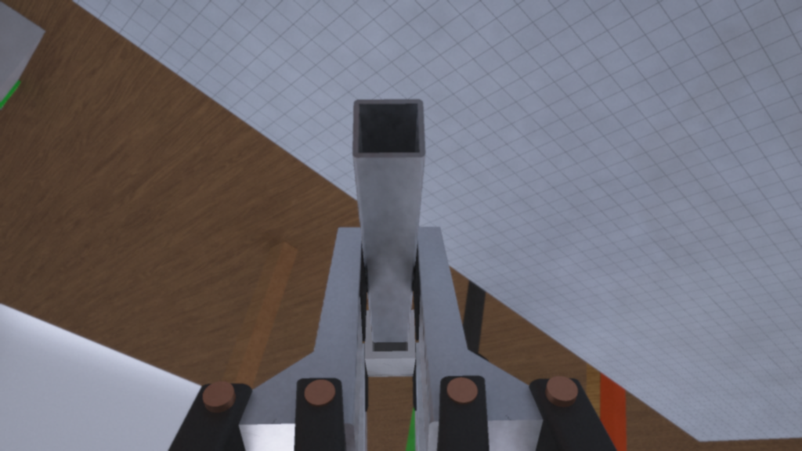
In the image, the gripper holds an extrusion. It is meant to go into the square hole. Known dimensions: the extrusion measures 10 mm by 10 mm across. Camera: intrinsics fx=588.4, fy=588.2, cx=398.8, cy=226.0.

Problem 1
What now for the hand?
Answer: It's lined up and straight, so guide it straight in.

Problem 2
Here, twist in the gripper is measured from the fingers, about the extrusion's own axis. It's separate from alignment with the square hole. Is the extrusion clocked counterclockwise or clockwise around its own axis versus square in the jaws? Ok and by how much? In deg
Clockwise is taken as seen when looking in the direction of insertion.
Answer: 0 degrees

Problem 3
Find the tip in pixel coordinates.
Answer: (390, 324)

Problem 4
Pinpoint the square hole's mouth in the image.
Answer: (389, 333)

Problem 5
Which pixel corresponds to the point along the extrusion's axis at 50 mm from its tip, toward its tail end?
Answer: (389, 250)

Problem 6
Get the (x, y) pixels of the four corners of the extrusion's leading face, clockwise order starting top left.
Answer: (372, 307), (407, 307), (408, 341), (372, 342)

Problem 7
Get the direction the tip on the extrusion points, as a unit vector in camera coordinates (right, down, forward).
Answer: [-0.01, 0.45, 0.89]

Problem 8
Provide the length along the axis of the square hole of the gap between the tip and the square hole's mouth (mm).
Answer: 9.6 mm

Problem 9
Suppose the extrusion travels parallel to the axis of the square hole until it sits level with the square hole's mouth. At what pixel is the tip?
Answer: (390, 334)

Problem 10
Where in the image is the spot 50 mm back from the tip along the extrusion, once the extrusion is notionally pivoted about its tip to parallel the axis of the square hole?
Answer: (389, 251)

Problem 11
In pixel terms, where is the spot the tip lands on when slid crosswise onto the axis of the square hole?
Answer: (389, 324)
